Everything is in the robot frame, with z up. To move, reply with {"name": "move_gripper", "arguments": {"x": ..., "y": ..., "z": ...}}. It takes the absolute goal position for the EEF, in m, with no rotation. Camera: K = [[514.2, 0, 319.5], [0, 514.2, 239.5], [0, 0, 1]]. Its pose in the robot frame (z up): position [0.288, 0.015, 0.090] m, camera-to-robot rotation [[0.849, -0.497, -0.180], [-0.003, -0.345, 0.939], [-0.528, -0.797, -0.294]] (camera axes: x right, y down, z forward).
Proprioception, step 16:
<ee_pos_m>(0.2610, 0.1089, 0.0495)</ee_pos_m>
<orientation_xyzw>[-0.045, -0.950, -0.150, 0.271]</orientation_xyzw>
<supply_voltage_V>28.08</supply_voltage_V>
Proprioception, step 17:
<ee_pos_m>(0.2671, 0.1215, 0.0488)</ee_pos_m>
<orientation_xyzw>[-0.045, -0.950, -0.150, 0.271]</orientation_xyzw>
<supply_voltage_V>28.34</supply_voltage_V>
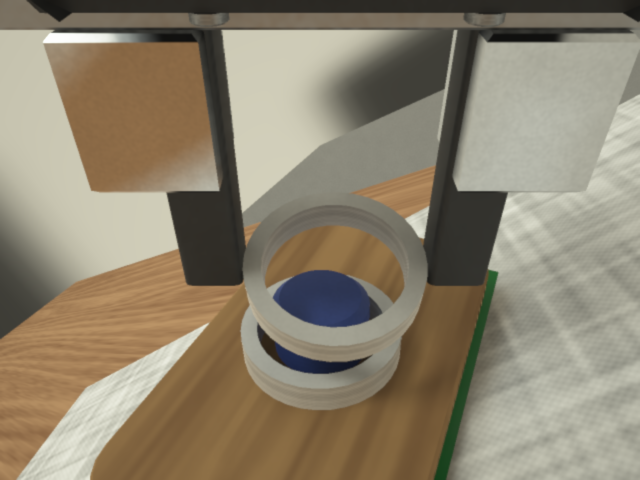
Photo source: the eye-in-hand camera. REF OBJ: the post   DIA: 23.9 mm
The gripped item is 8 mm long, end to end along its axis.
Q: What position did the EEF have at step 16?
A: (0.2610, 0.1089, 0.0495)
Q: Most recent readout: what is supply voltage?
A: 28.34 V
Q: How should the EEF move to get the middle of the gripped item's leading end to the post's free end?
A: {"name": "move_gripper", "arguments": {"x": 0.2614, "y": 0.1248, "z": 0.0457}}
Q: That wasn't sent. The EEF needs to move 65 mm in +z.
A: {"name": "move_gripper", "arguments": {"x": 0.2671, "y": 0.1215, "z": 0.1138}}
